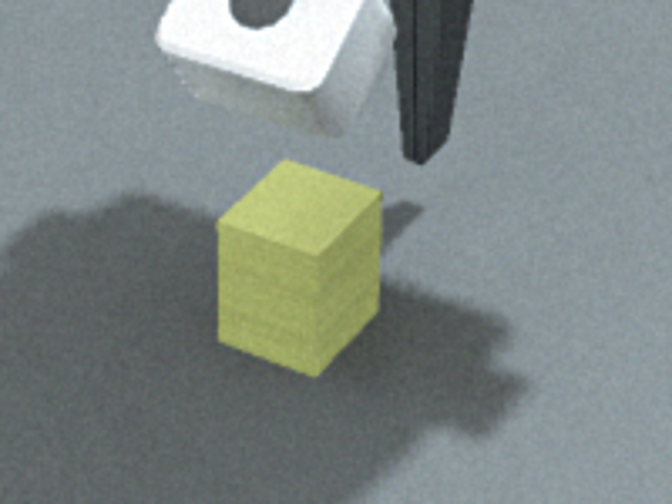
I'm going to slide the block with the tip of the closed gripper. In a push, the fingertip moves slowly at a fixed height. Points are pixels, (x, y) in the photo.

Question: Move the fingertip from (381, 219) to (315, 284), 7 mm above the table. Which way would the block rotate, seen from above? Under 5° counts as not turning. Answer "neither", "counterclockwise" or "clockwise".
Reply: neither
